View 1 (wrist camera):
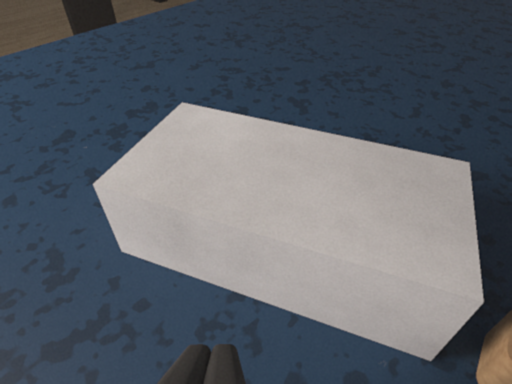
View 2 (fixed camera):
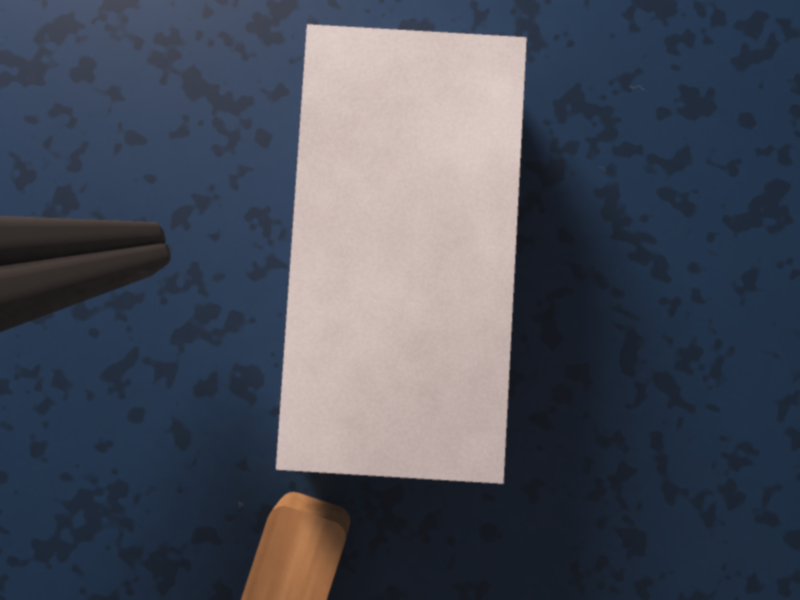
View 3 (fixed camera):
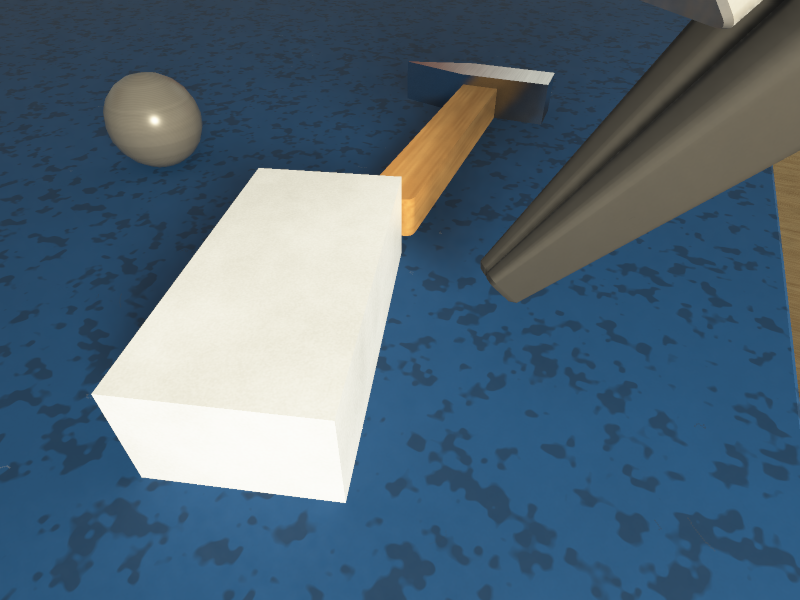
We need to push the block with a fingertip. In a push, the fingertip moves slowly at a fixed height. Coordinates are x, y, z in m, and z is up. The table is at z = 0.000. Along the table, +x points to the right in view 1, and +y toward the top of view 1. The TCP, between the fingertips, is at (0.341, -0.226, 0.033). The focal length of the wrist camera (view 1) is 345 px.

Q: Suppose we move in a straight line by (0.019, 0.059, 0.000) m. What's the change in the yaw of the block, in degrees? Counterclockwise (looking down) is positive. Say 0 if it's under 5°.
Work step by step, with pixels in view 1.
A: The push goes from (212, 374) to (277, 204).
In view 1, it goes mostly up.
The center of mass is at (285, 209). Projected to the push's height, it's at (287, 186).
The push's line passes through the center of mass.
Pushing up, through the center of mass, slides it with almost no turn.
Answer: 0
